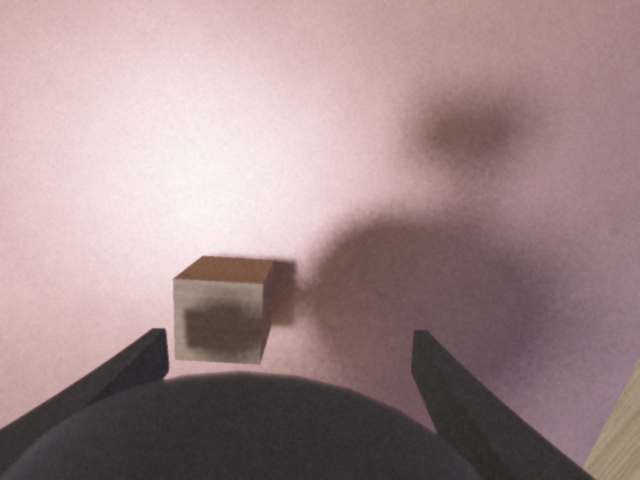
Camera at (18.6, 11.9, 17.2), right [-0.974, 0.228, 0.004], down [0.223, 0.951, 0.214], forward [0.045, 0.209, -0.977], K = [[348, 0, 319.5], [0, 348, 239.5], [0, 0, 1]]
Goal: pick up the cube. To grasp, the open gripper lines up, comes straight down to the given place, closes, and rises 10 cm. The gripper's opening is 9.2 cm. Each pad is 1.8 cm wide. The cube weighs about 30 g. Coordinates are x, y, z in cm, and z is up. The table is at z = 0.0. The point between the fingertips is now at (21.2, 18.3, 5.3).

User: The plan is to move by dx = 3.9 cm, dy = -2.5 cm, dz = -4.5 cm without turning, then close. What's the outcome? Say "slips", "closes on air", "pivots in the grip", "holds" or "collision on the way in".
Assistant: holds

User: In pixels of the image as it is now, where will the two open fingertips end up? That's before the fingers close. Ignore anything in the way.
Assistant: (113, 272) and (300, 273)

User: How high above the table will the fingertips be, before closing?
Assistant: 0.8 cm

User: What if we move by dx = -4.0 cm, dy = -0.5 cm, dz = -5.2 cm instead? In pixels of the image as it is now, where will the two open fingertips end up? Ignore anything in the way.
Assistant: (282, 272) and (461, 273)

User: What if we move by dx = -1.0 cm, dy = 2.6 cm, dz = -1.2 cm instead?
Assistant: (221, 382) and (437, 384)

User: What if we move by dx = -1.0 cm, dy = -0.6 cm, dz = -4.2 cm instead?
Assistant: (219, 289) and (407, 291)

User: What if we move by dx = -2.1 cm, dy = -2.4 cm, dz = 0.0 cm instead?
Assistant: (203, 276) and (459, 278)

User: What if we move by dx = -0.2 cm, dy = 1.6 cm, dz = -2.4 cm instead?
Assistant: (206, 352) and (409, 353)

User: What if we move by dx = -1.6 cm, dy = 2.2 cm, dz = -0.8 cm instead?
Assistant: (230, 377) and (454, 378)
